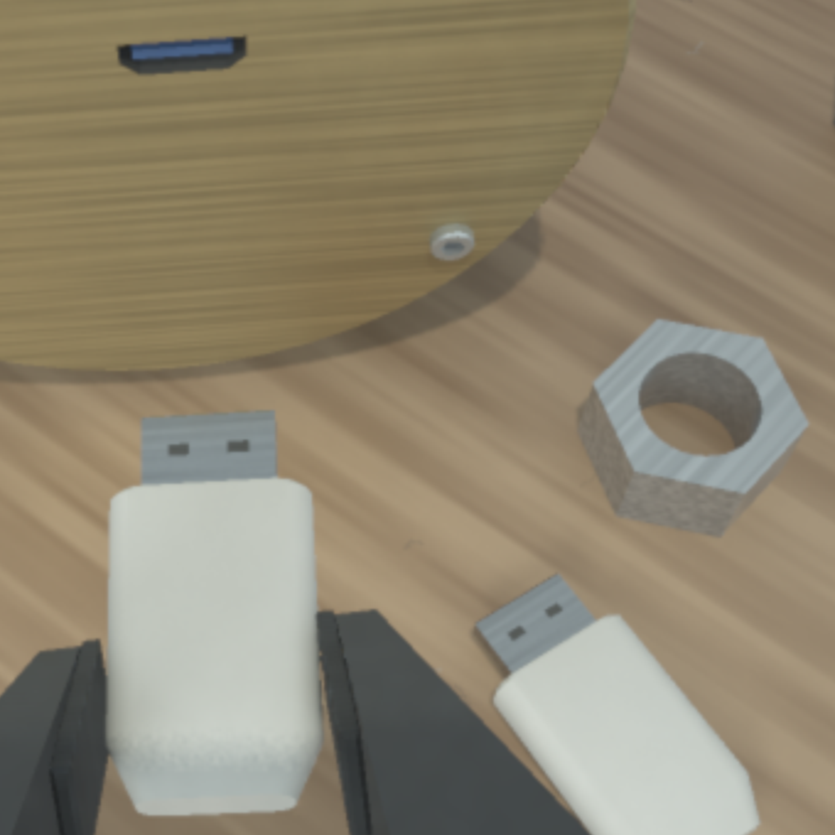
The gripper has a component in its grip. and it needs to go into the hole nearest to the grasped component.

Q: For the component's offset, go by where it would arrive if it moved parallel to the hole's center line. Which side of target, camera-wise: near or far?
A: Far.

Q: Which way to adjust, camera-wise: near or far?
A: Near.

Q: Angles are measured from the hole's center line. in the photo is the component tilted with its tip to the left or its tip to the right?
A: right

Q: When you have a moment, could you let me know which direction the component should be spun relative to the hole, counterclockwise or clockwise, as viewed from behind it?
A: Clockwise

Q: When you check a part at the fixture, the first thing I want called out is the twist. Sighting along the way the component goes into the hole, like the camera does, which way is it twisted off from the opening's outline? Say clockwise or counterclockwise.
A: counterclockwise

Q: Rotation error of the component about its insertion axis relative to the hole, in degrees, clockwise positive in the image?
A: -2.8
